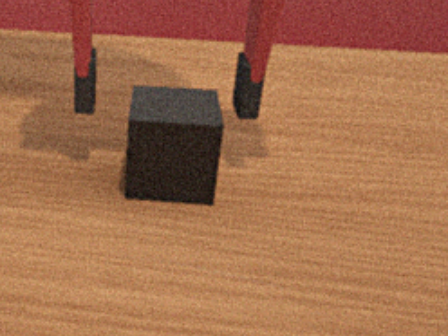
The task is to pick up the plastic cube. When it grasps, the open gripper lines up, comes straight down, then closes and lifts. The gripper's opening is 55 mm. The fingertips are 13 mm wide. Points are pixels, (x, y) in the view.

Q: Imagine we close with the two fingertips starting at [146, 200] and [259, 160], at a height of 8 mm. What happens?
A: It slips out as the fingers close.
